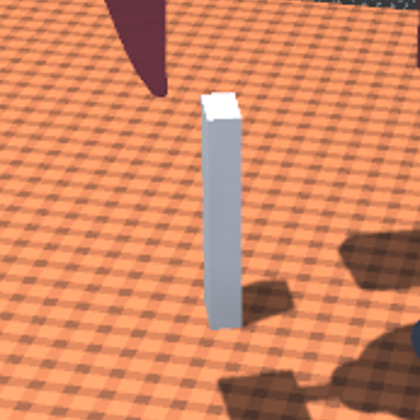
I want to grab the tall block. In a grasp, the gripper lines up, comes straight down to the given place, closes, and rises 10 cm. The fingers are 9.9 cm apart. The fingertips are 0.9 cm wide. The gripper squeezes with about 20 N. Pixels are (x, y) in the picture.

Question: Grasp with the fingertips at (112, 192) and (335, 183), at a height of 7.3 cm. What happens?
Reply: It's held firmly, and lifts cleanly.
